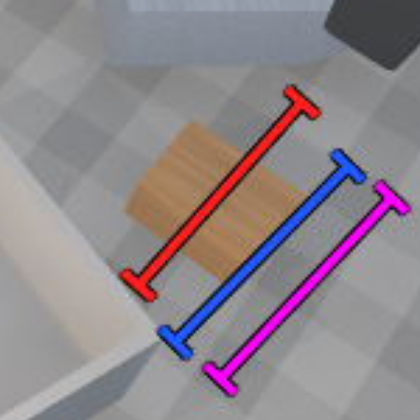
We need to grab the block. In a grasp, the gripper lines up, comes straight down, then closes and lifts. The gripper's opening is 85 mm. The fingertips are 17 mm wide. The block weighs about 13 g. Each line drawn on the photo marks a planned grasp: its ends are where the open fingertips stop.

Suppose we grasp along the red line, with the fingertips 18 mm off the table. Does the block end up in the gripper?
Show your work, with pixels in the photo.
Open fingertips: (138, 285) and (301, 102)
Way in: clear.
The fingers overlap it by 3 mm from their tips.
Width at the pads: 26 mm
Once gripped, the pads press on it head-on.
Weight: about 13 g
Center of mass: (213, 204), 0 mm horizontally from the middle of where it's gripped
The pads can hold that.
Answer: Yes
